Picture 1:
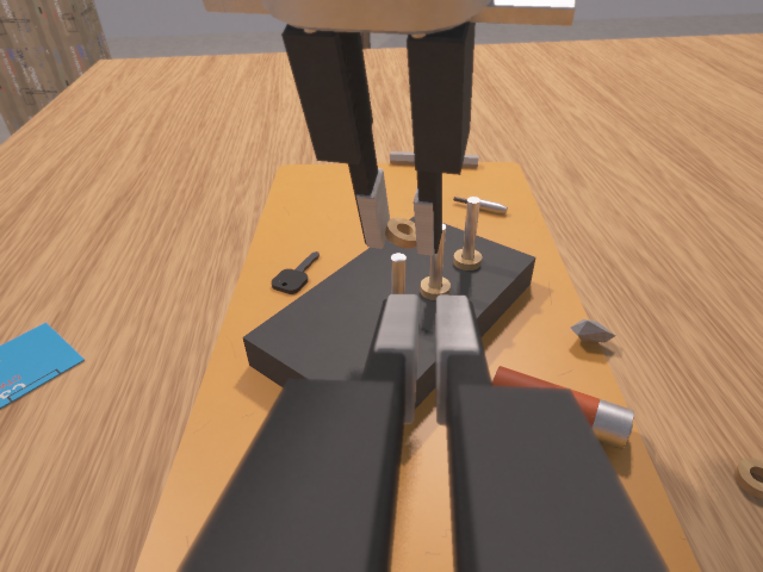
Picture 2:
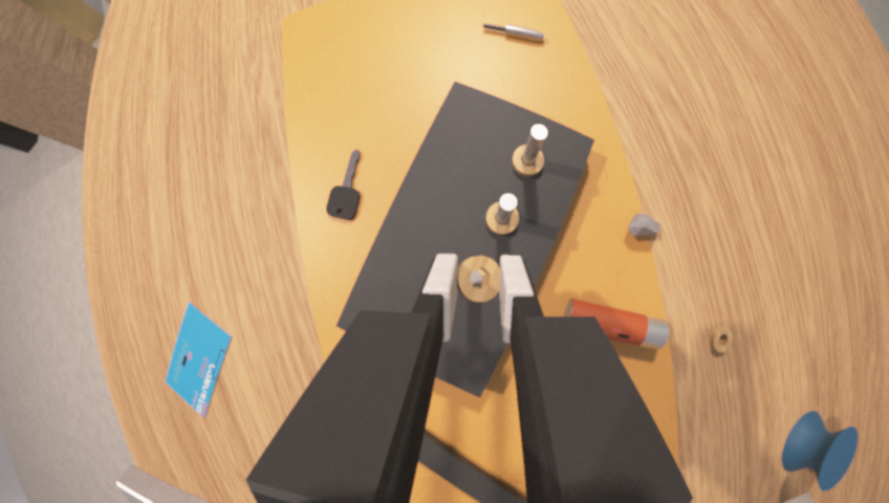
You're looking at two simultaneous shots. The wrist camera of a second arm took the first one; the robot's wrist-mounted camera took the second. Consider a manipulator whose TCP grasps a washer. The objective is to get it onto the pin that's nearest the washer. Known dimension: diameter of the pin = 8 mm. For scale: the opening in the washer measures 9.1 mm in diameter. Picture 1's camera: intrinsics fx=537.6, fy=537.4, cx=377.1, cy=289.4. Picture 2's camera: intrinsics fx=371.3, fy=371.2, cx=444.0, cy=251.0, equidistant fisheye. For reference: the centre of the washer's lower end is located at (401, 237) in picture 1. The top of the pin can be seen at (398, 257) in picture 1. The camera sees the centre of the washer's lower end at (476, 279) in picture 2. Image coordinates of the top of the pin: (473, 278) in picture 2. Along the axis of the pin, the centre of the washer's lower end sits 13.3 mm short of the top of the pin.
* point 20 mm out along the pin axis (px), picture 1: (398, 225)
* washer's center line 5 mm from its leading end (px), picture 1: (404, 229)
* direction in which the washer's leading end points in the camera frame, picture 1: [-0.29, 0.71, 0.64]
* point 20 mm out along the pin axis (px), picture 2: (472, 278)
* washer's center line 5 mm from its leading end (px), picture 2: (480, 278)
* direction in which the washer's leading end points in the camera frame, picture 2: [-0.23, 0.08, 0.97]
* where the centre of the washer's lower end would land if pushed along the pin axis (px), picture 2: (476, 279)
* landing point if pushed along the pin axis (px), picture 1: (401, 258)
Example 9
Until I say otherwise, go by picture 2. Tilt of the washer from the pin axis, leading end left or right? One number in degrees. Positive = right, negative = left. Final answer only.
-18
